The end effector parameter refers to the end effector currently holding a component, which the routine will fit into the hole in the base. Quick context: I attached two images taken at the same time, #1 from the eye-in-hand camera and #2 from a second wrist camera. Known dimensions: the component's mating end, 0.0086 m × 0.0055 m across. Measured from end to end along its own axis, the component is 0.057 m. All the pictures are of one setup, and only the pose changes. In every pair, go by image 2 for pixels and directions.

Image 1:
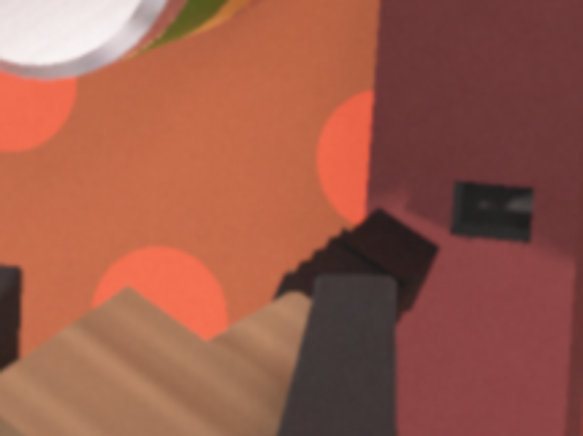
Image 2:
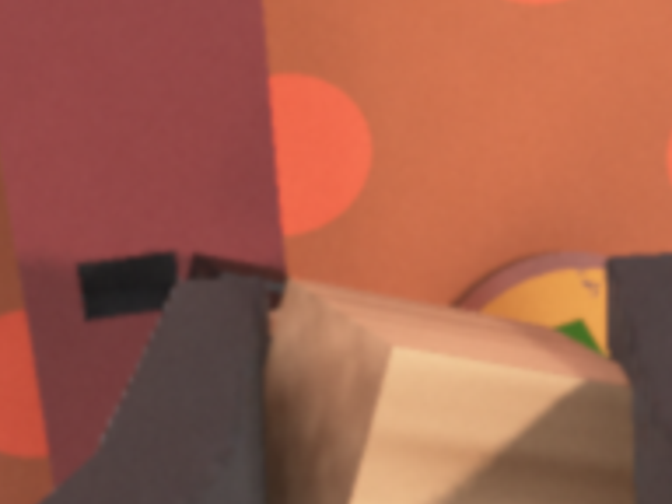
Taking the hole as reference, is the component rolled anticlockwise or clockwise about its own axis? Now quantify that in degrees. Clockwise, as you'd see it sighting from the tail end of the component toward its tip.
clockwise, 23°

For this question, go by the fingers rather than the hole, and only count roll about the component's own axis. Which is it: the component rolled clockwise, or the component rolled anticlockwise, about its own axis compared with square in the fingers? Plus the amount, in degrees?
clockwise, 20°

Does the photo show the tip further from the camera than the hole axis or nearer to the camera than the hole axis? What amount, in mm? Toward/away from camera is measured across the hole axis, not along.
nearer, 1.8 mm

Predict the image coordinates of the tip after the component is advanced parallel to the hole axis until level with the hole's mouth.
(217, 250)

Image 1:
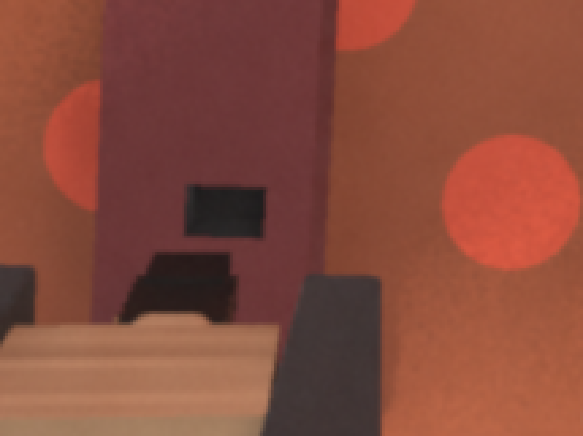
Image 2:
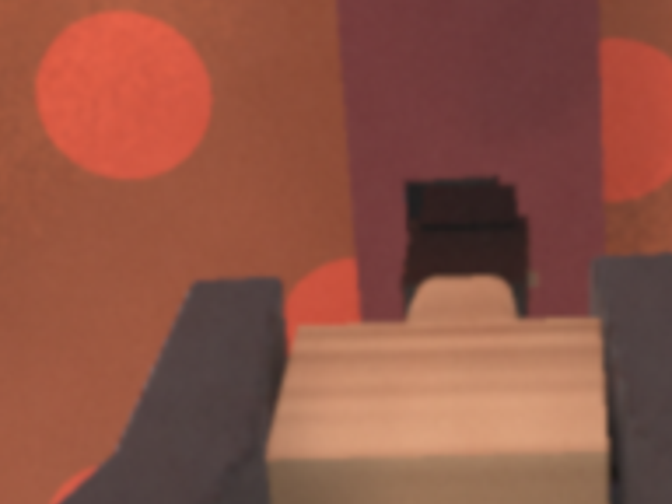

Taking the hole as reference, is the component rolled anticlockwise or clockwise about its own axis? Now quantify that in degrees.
0°

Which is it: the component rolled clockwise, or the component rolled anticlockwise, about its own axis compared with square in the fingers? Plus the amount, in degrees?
0°

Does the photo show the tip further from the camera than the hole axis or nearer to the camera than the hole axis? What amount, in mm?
nearer, 3.2 mm

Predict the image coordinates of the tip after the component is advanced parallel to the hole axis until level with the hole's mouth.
(468, 176)

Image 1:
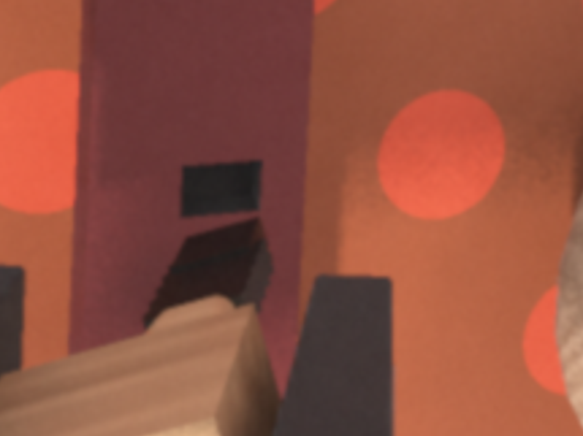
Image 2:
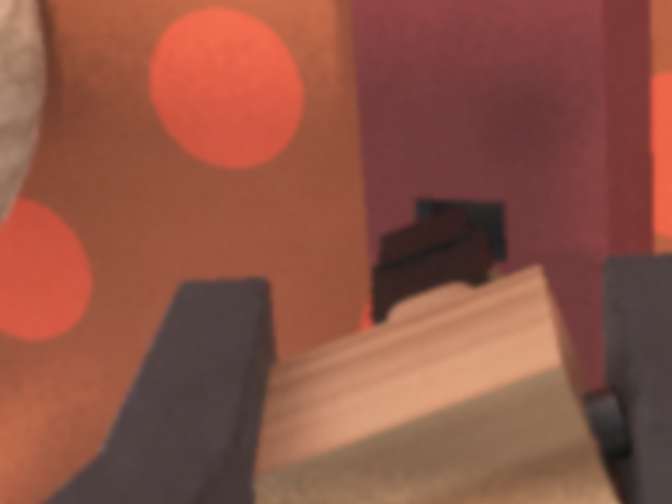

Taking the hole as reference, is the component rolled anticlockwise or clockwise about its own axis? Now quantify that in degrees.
anticlockwise, 18°

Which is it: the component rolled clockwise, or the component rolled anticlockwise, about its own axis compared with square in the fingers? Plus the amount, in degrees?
anticlockwise, 18°

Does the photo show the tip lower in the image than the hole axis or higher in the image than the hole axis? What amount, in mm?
higher, 2.6 mm

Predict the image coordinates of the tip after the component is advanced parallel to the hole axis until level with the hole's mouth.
(464, 206)

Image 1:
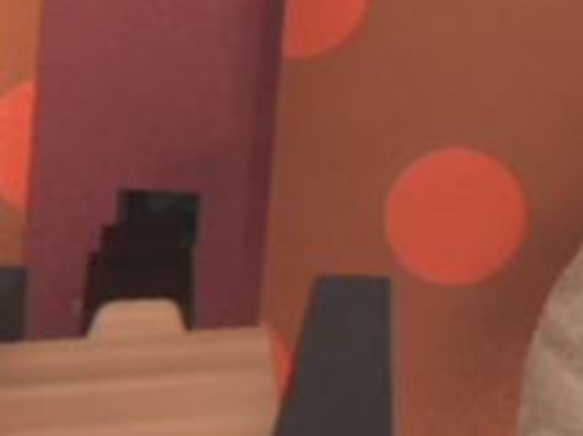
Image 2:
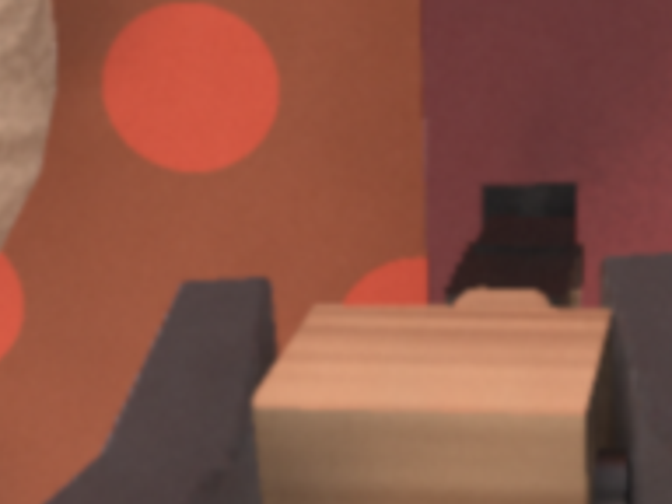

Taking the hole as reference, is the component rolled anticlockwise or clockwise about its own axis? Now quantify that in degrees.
anticlockwise, 2°

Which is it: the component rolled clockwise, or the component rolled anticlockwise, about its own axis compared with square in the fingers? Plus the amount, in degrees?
0°

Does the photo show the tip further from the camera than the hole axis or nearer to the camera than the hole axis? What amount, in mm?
0.0 mm

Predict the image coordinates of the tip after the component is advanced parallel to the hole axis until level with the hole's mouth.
(528, 214)

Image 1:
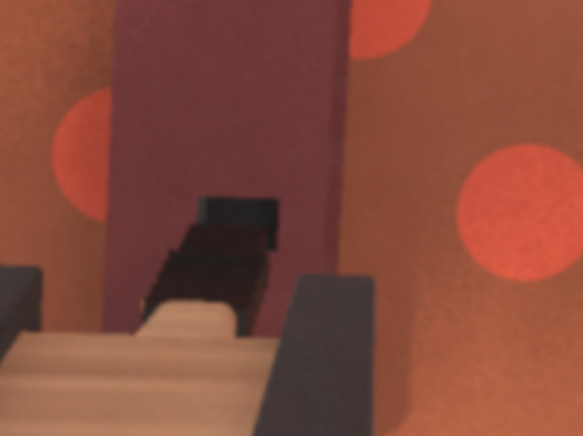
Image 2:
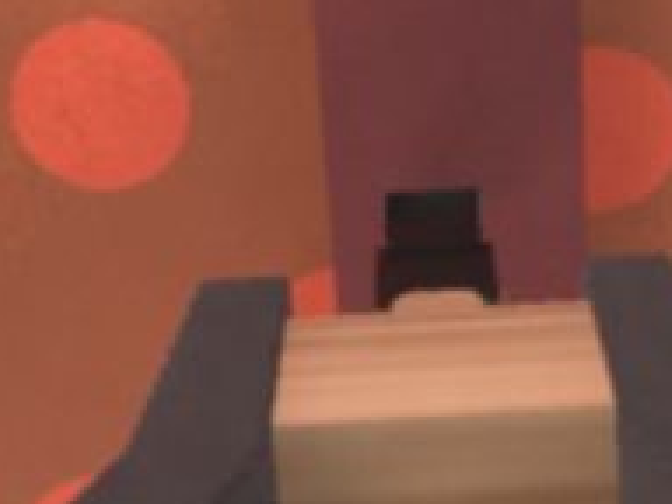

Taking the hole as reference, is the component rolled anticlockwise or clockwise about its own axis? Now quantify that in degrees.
0°

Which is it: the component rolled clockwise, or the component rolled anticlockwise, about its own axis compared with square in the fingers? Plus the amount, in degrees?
0°

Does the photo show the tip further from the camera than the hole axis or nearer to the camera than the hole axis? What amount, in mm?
0.0 mm

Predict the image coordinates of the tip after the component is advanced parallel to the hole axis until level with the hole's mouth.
(433, 220)

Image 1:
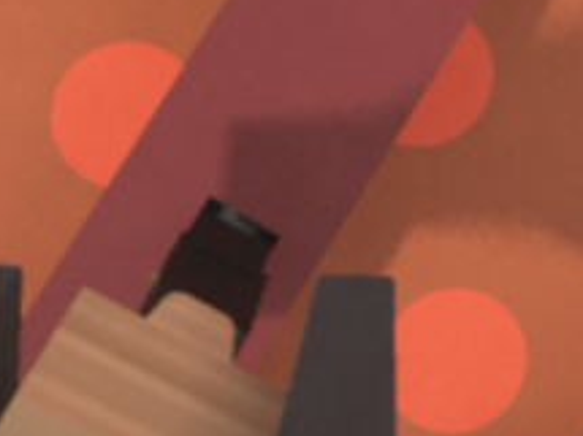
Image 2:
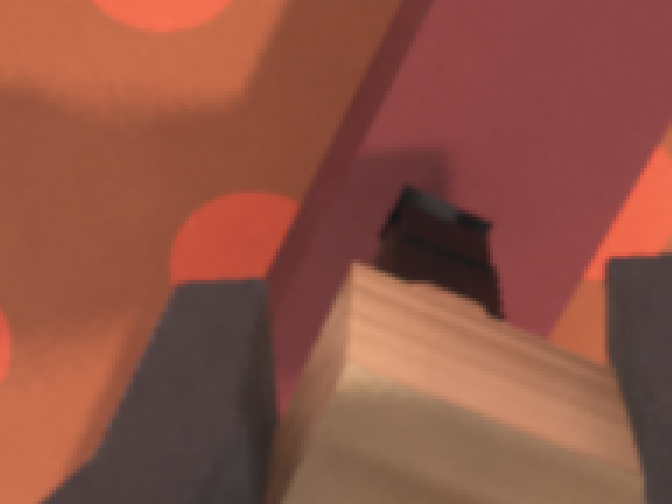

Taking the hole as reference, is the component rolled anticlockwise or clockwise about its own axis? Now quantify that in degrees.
anticlockwise, 2°

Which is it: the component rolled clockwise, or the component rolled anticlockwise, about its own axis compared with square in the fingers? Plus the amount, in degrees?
clockwise, 27°

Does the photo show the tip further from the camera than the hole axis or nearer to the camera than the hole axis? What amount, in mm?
further, 0.1 mm

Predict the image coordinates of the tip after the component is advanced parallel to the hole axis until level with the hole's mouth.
(435, 231)
